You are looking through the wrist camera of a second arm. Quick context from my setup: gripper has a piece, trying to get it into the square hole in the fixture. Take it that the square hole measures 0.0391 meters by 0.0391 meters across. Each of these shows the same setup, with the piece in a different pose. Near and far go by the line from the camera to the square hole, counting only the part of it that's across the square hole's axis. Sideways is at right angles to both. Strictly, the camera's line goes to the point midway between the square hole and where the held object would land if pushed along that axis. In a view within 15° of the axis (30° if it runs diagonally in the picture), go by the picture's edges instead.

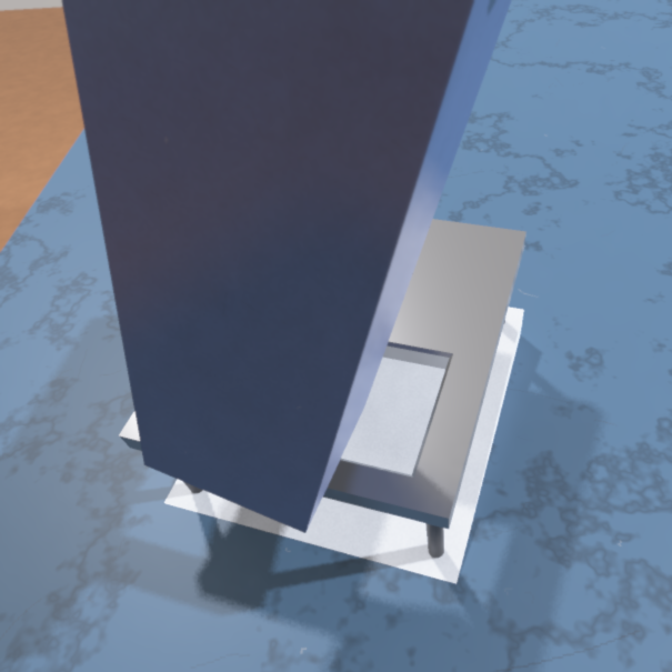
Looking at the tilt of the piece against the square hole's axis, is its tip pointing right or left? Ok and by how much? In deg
18 degrees left
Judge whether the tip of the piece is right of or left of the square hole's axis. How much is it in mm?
27.2 mm left
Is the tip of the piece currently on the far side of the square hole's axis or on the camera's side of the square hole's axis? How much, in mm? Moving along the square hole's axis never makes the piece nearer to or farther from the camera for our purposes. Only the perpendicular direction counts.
10.9 mm to the camera's side
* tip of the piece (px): (264, 433)

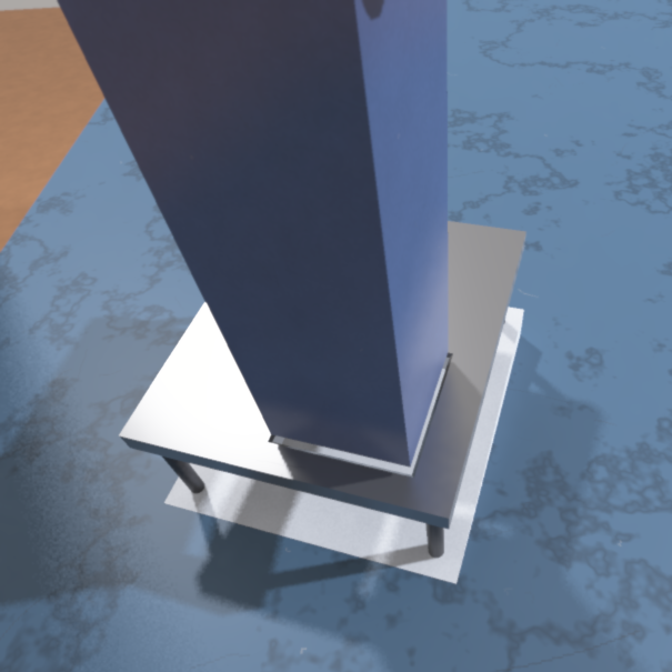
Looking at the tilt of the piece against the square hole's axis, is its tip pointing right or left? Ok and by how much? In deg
0 degrees
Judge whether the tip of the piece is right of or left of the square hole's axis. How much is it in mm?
0.0 mm
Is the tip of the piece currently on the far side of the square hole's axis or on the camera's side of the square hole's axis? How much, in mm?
0.1 mm to the camera's side
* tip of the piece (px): (362, 390)

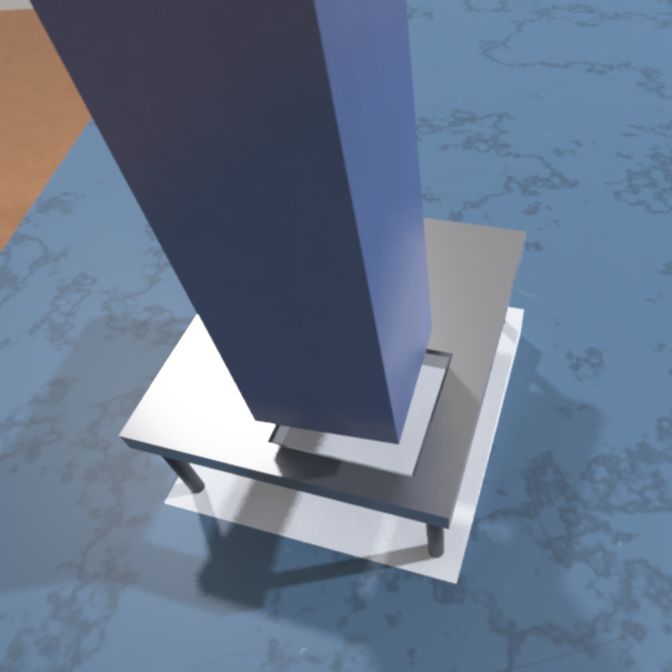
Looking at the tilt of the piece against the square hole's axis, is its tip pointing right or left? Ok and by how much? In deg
1 degree right
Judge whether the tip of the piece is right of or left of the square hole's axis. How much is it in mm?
3.0 mm left
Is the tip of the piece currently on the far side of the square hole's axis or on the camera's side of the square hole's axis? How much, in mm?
2.9 mm to the far side
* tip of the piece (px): (347, 373)

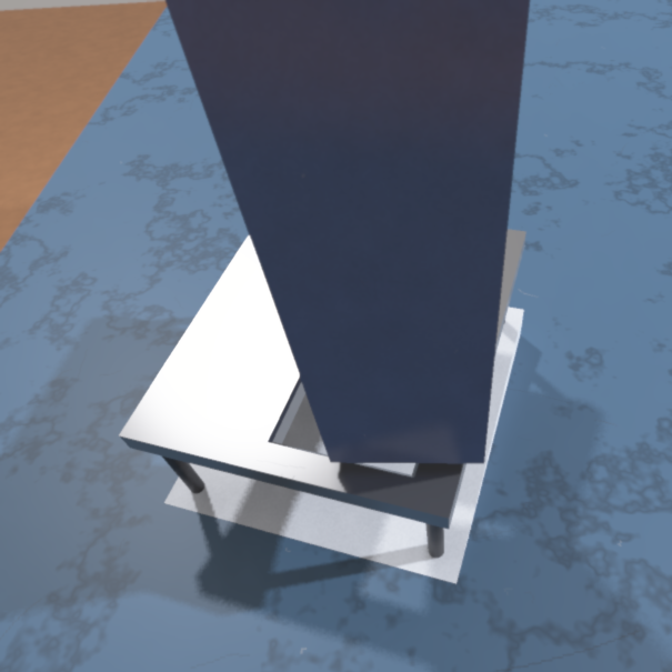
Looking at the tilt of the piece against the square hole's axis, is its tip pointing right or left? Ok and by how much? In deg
0 degrees
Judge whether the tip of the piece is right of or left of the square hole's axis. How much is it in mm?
12.2 mm right
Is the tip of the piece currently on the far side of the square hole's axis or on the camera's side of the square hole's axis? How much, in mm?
5.7 mm to the camera's side
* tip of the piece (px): (409, 399)

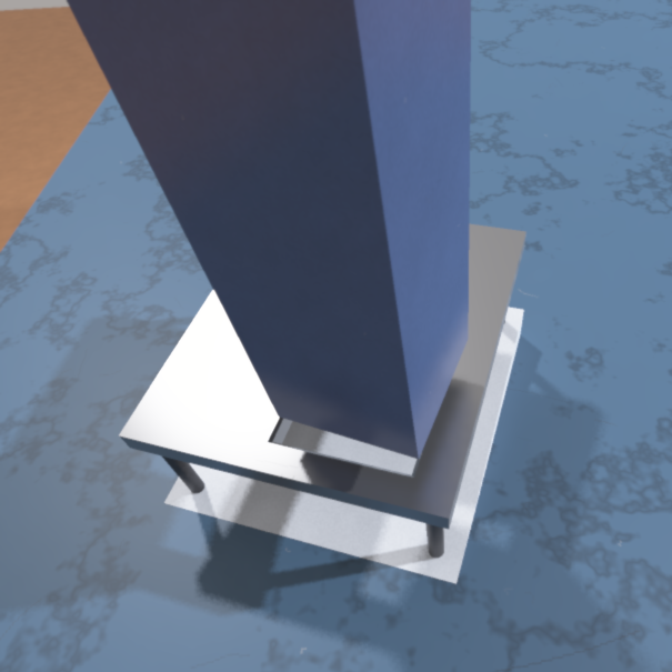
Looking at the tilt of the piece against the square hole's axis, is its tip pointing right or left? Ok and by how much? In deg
1 degree right
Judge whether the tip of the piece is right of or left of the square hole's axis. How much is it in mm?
4.2 mm right
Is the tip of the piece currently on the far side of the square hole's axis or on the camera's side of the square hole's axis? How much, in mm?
1.4 mm to the camera's side
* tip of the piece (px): (375, 376)

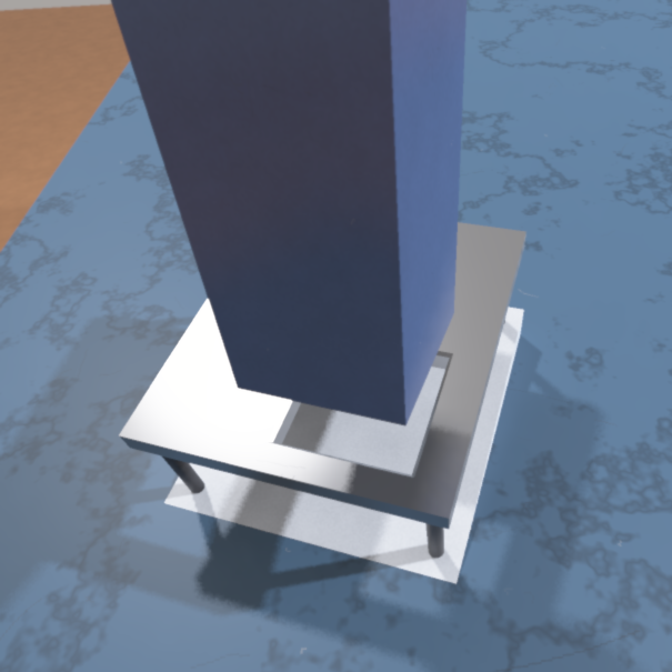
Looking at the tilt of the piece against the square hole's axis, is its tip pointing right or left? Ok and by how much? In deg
4 degrees left
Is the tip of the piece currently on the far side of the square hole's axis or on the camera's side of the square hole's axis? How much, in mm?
6.6 mm to the camera's side
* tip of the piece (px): (352, 348)

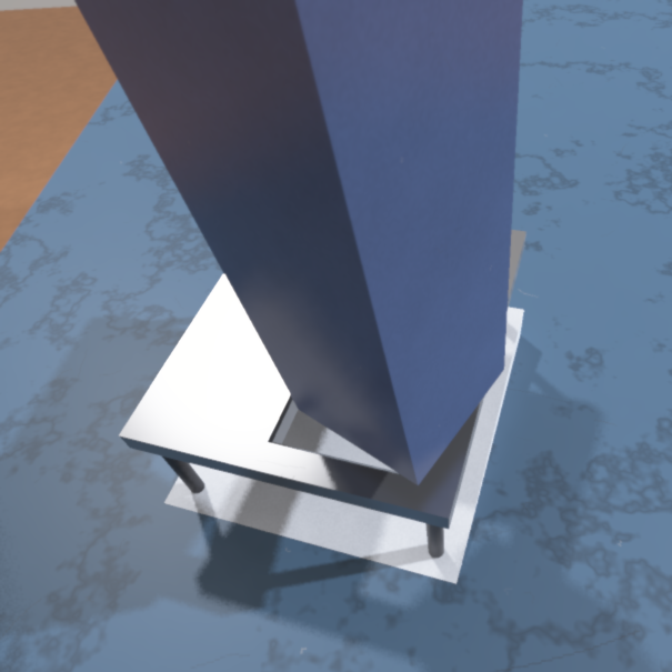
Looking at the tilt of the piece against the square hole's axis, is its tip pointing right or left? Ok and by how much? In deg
3 degrees right
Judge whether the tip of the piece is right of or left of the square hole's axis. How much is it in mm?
10.2 mm right
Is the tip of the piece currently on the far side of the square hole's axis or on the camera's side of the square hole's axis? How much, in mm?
6.3 mm to the camera's side
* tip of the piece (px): (400, 389)

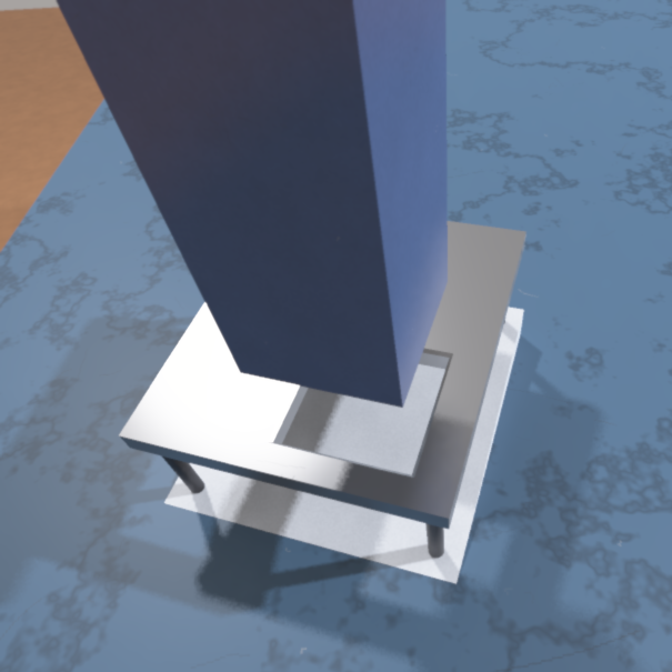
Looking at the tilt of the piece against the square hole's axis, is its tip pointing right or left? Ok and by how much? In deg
0 degrees
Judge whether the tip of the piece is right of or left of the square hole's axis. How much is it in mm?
0.0 mm
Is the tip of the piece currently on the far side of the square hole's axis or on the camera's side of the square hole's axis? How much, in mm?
0.0 mm
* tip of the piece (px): (348, 325)
